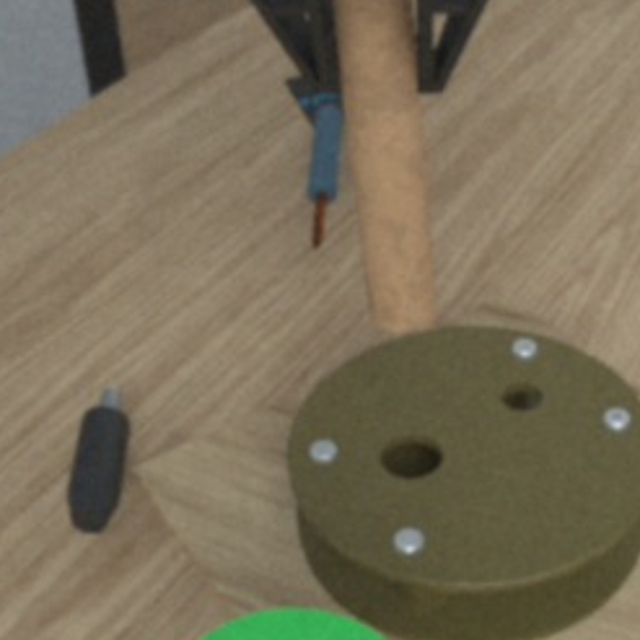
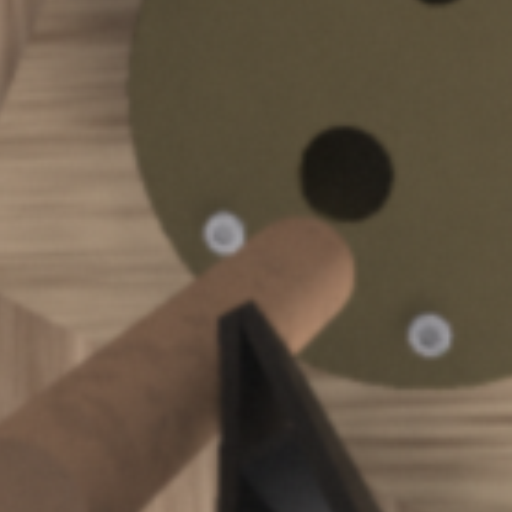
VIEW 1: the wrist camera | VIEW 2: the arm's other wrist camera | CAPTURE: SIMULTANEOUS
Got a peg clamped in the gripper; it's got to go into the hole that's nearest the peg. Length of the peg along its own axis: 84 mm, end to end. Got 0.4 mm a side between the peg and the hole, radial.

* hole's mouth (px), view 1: x=411, y=456
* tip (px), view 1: x=403, y=310
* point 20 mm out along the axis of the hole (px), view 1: x=407, y=382
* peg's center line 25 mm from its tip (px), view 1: x=390, y=186
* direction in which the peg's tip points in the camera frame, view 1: [0.07, 0.86, 0.50]
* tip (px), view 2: x=301, y=270
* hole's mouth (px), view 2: x=344, y=174
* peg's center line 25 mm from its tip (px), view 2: x=239, y=323
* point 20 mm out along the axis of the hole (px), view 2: x=314, y=199
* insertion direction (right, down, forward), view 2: [0.27, -0.11, 0.95]
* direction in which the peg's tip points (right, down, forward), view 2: [0.31, -0.13, 0.94]
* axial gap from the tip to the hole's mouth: 41 mm
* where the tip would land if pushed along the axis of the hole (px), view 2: x=366, y=209
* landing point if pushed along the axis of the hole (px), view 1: x=412, y=474
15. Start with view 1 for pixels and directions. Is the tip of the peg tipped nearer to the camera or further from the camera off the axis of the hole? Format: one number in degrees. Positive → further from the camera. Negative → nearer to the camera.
-0.2
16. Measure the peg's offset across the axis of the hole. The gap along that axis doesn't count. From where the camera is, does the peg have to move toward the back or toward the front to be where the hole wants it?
back
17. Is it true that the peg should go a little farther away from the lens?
Yes
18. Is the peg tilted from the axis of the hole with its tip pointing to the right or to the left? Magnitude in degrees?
2.4° right
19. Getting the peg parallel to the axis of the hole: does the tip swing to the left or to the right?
left
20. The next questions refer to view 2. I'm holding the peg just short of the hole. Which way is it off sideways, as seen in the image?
Right.
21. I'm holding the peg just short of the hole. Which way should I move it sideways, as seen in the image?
Left.
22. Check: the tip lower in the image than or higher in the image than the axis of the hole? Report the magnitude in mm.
4 mm lower
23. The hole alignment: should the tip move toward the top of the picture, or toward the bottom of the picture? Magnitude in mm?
4 mm up
